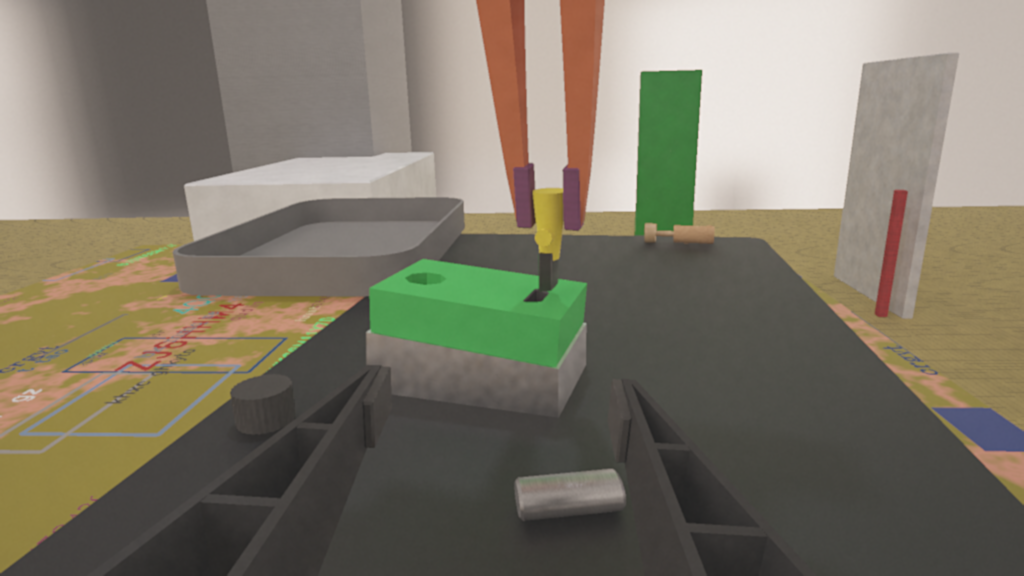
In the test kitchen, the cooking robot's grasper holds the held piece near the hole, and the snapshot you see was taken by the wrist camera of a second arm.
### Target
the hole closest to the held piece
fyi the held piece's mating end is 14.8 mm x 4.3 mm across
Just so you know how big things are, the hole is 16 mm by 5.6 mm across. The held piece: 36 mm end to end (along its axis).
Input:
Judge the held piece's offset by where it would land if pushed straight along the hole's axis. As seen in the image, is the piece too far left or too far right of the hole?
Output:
Too far right
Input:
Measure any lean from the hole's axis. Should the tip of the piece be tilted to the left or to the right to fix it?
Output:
The tip should be tilted to the left.
